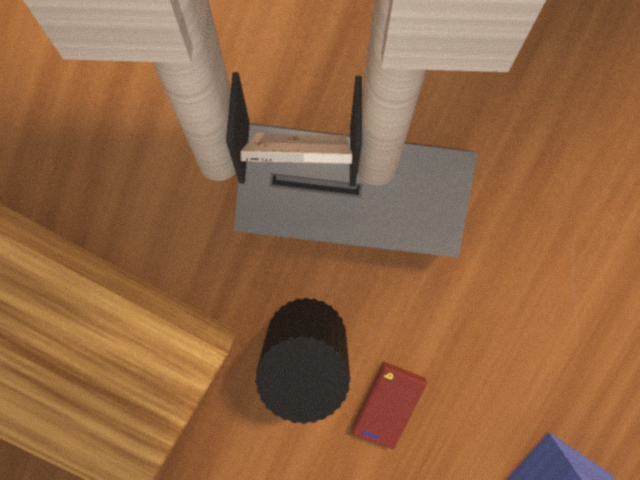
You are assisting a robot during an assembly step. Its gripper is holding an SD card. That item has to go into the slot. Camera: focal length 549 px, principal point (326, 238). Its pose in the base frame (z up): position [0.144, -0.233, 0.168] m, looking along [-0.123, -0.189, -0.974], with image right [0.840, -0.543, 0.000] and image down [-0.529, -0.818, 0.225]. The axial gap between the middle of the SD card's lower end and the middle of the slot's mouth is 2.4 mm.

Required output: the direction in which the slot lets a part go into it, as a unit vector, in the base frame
[0.00, 0.00, -1.00]
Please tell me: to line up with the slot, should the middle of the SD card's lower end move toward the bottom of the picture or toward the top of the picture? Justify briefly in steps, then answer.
Leading end at (300, 137), slot at (315, 185)
Gap along the axis ≈ 2.4 mm
Pushed straight in, it lands at (301, 137)
Its miss has a component of 48.0 px toward the top of the picture
Scale that way ≈ 3.62 px/mm
Offset = 48.0 / 3.62 = 13.3 mm
Answer: Down
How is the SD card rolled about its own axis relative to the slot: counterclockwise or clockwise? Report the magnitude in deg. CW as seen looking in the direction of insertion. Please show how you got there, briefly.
Across its leading end, its midline runs from (256, 136) to (344, 139)
Matched to the slot, that would run from (256, 132) to (344, 143)
So it's rolled about 5° counterclockwise
Answer: Counterclockwise, 5°
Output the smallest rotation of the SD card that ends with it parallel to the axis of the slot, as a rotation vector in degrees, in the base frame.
[-5, 2, 0]
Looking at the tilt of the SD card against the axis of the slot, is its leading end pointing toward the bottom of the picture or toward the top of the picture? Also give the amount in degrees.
Up, 5°
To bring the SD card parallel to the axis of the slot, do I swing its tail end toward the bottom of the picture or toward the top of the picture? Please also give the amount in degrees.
Up, 5°
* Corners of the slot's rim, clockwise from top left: (272, 175), (360, 185), (358, 195), (271, 185)
